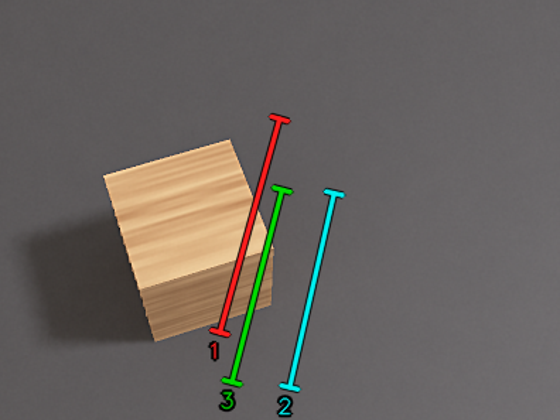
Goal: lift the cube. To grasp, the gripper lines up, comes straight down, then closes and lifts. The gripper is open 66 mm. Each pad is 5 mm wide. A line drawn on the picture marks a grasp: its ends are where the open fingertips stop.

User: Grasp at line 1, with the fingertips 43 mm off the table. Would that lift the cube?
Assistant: No.
